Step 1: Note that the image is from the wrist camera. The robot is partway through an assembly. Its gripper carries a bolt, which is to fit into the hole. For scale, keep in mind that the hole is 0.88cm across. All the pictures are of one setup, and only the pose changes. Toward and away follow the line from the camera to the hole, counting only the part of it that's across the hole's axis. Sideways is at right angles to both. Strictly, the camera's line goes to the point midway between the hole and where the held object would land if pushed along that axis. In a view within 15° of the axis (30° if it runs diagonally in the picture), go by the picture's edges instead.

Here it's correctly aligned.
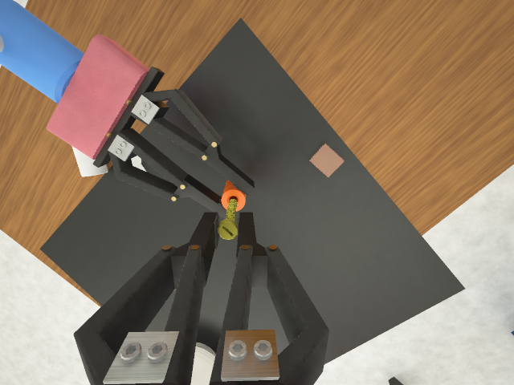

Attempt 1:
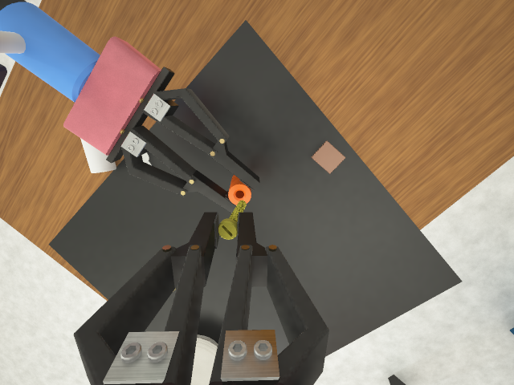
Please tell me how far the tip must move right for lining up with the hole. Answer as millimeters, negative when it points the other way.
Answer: -3.4
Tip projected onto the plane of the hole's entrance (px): (242, 197)

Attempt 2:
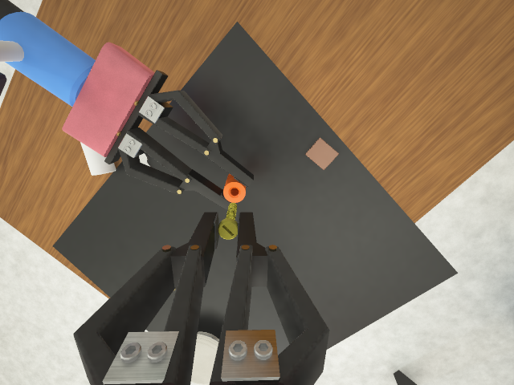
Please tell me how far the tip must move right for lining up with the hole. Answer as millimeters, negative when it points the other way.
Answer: -0.9
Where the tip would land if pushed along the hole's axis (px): (234, 196)

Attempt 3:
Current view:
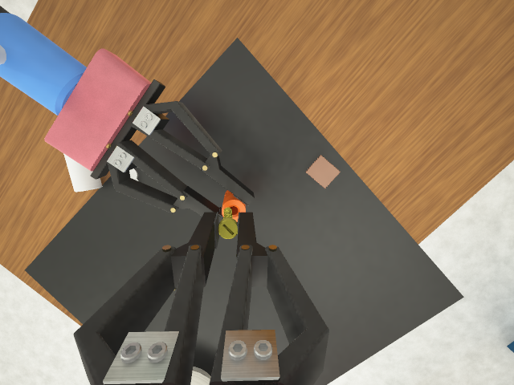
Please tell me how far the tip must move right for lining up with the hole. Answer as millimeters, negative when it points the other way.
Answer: 5.5
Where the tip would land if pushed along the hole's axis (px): (227, 211)

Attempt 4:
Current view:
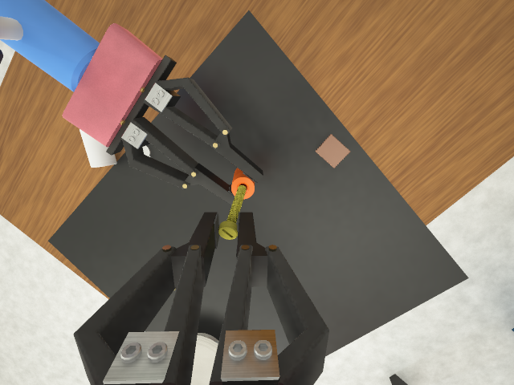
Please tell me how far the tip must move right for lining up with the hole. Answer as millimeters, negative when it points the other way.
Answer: 0.6
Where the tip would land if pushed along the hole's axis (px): (242, 183)

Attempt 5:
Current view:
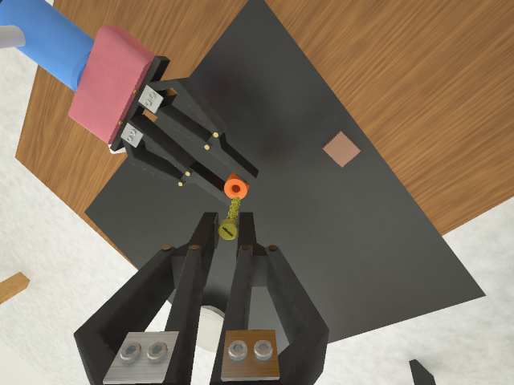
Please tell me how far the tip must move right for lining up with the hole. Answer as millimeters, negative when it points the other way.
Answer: -5.0
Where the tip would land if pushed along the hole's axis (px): (239, 193)

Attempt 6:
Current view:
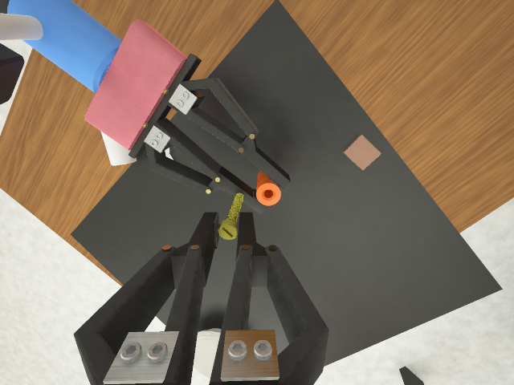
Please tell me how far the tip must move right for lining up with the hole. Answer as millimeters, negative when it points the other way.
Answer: 26.5
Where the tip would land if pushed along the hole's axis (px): (239, 196)
